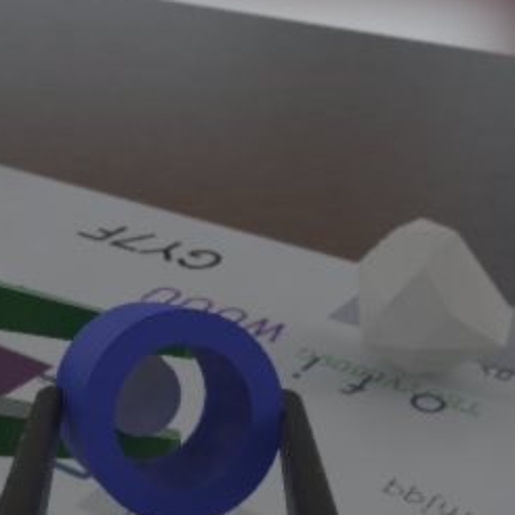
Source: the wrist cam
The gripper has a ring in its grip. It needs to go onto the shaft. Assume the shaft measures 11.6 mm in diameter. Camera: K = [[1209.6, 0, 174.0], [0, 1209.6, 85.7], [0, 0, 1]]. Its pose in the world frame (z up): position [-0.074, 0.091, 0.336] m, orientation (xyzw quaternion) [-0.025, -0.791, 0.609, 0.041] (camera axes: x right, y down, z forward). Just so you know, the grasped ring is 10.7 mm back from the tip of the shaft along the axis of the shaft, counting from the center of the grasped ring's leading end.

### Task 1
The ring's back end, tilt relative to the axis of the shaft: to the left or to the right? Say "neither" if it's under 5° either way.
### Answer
right
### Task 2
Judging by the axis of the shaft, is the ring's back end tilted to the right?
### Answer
yes
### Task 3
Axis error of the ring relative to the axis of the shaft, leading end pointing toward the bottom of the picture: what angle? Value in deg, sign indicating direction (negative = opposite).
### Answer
-1
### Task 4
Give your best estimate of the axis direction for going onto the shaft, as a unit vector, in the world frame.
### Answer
[0.00, -0.92, -0.40]
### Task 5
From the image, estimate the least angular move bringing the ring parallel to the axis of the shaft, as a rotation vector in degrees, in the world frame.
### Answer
[1, 4, -8]
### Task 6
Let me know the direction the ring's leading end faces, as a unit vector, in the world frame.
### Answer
[0.15, -0.91, -0.38]
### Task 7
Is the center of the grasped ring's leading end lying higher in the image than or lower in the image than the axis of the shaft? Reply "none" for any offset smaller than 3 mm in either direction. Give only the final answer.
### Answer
none
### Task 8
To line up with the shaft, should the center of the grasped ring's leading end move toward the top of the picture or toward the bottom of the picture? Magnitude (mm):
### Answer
1.0 mm down
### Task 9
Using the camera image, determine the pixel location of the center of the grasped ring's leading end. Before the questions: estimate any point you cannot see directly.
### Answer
[144, 394]
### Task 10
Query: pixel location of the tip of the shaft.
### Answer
[141, 394]
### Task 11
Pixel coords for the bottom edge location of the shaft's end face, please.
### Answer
[140, 436]
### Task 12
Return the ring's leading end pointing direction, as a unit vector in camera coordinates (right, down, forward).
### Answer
[-0.25, 0.13, 0.96]
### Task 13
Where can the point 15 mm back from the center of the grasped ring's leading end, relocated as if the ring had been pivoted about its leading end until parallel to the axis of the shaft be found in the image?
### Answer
[153, 407]
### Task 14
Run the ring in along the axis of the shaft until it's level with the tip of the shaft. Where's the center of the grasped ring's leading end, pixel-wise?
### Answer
[139, 386]
